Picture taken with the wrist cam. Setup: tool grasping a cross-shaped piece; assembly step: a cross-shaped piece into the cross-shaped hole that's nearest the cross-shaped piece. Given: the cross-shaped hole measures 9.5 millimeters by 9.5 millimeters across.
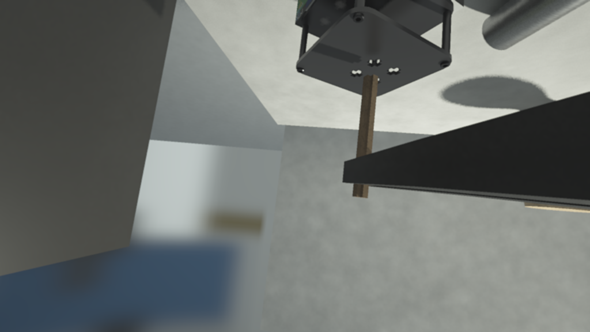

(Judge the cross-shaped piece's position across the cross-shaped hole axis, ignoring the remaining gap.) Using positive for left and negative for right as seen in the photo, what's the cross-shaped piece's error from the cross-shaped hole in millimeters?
+2 mm
